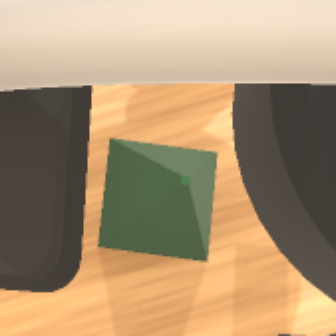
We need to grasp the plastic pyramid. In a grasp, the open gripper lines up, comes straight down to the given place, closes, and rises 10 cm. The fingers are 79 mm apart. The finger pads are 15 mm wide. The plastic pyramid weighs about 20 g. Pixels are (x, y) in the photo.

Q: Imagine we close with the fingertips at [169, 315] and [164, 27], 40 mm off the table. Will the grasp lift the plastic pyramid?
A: Yes.
